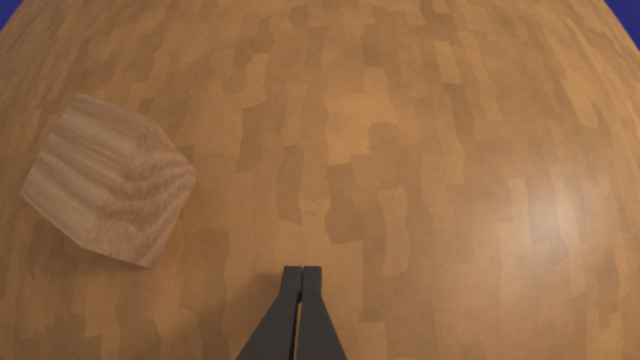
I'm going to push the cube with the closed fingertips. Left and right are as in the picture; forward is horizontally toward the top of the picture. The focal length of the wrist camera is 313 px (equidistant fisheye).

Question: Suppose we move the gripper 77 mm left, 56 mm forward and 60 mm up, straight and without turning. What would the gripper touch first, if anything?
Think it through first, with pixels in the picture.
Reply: Path of the gripper's tip: (303, 272) to (114, 105)
Height above the table: 7 mm to 68 mm
After 83 mm, a finger hits the cube at (143, 145).
Answer: The cube

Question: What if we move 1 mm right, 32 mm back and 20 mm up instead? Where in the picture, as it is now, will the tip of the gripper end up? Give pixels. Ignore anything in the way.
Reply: (302, 345)
